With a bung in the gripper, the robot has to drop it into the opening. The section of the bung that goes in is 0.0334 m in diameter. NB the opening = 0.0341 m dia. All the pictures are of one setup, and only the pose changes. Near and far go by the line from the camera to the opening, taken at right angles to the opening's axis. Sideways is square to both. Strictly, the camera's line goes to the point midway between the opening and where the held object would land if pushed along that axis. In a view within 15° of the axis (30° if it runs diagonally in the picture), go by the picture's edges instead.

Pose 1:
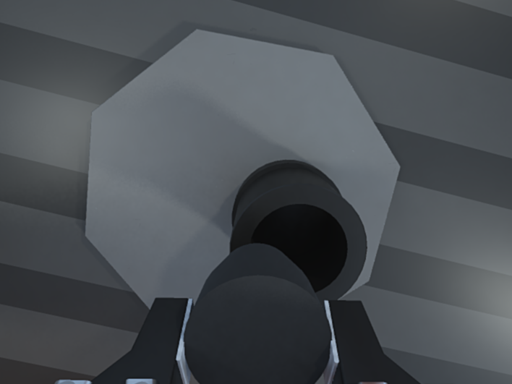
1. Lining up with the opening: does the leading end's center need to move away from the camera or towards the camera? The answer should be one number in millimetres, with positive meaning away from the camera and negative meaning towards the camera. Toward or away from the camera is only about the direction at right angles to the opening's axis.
-6.9

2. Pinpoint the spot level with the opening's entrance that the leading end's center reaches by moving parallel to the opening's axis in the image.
[256, 275]

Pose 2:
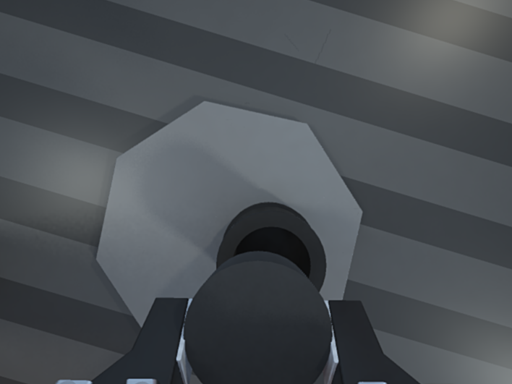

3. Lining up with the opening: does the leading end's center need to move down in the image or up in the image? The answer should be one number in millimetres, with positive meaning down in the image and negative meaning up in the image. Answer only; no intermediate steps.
-1.6

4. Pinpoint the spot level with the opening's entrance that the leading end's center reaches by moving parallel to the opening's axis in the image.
[258, 269]

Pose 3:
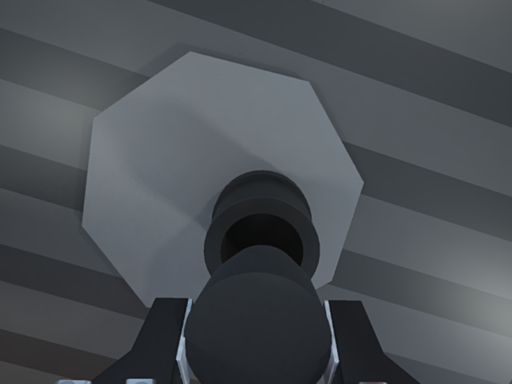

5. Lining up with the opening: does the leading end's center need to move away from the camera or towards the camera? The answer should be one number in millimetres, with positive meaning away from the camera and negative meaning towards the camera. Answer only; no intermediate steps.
-0.2

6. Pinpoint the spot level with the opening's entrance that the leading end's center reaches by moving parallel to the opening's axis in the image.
[261, 253]

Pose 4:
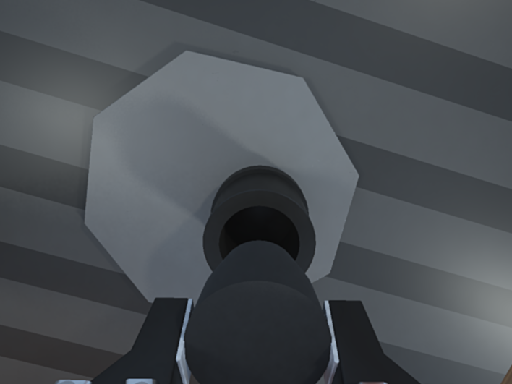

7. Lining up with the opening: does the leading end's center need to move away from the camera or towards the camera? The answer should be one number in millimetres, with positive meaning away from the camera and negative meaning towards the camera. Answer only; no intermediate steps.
0.0

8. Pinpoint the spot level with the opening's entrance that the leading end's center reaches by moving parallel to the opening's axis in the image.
[259, 244]

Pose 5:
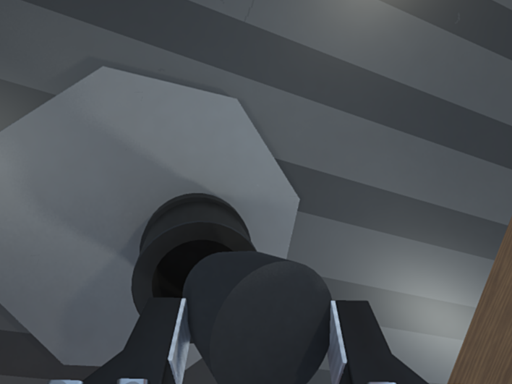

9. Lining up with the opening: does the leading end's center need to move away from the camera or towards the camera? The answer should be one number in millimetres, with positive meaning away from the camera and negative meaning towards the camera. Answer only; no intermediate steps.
1.6

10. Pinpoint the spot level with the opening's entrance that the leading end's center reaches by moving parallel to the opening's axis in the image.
[217, 277]

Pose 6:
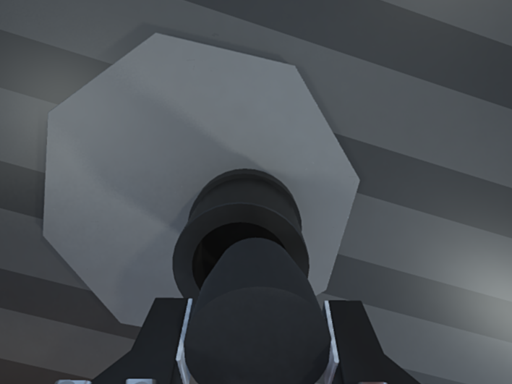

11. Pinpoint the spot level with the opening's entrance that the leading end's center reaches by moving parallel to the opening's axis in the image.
[255, 268]

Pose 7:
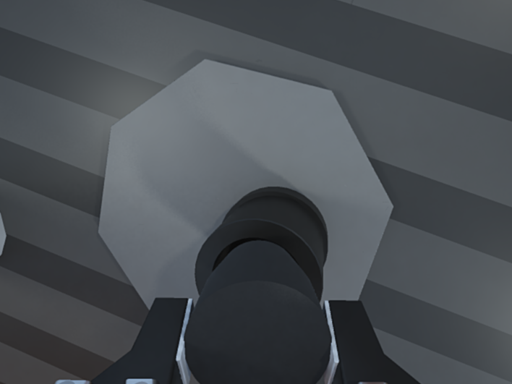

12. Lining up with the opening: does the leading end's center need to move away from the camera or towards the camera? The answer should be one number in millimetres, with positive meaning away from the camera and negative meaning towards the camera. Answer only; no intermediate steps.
5.8

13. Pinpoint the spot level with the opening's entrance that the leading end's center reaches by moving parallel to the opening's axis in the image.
[262, 268]

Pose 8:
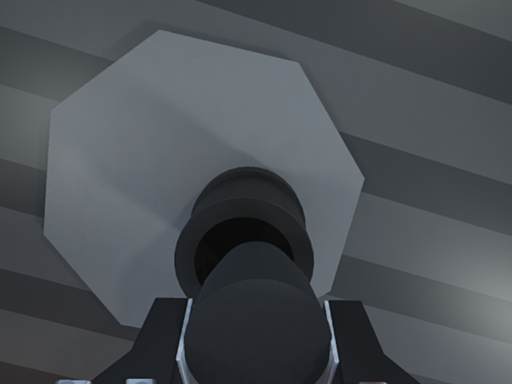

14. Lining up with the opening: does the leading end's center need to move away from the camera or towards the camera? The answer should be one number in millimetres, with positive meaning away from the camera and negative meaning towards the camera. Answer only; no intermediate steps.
-4.1

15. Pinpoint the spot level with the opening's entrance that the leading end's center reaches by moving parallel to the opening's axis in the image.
[255, 276]
